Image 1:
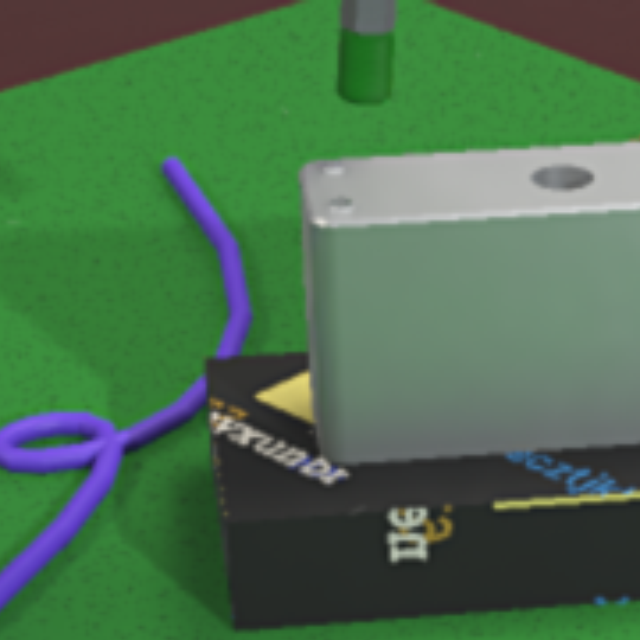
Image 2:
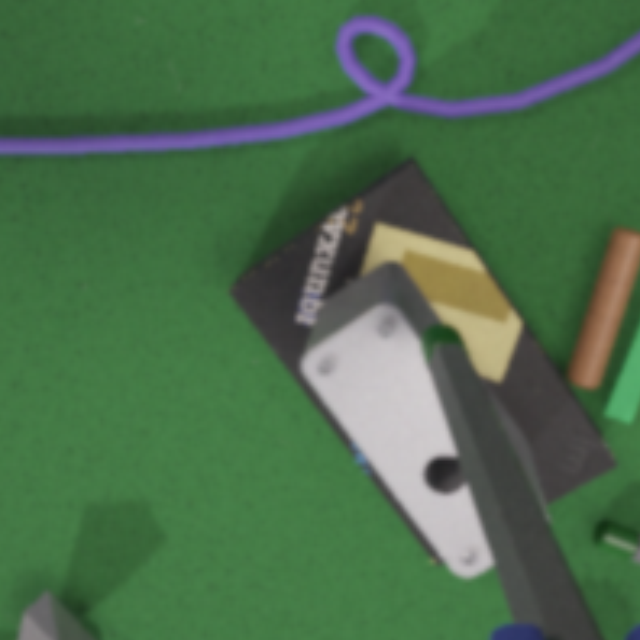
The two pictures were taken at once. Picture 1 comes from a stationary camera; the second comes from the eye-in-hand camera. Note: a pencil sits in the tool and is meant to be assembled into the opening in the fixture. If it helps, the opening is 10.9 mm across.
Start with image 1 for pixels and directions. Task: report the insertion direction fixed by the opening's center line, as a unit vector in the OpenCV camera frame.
[-0.01, 0.82, 0.57]

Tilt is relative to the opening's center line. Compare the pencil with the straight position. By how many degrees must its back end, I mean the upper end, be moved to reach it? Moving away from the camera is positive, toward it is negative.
-4.9°

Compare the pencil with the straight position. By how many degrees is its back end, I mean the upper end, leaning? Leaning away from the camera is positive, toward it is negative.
+4.9°

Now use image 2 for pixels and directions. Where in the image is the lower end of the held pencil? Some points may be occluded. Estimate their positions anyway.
(440, 341)

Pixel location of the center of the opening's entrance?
(445, 474)

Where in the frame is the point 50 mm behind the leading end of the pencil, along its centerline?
(485, 451)

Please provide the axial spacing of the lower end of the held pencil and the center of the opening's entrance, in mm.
8.3 mm

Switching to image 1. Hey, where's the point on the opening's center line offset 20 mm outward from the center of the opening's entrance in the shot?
(562, 63)

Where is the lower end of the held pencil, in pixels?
(363, 99)

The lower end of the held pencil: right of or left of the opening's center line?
left

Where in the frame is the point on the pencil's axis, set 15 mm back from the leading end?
(368, 11)

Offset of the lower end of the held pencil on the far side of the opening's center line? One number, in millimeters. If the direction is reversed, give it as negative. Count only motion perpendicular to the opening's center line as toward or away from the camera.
15.2

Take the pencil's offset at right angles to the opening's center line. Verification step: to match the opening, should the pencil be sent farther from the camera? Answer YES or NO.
NO

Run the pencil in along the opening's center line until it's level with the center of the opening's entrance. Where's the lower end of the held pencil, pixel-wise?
(365, 145)

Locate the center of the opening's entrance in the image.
(562, 177)

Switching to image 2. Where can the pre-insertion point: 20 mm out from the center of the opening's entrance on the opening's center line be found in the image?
(448, 518)

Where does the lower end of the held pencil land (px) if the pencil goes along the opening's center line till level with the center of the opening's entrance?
(439, 329)

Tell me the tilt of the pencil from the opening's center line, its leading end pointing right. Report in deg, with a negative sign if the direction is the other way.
-6.4

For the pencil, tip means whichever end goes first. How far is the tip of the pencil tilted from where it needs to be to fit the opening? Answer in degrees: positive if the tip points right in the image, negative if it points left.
-6.4°
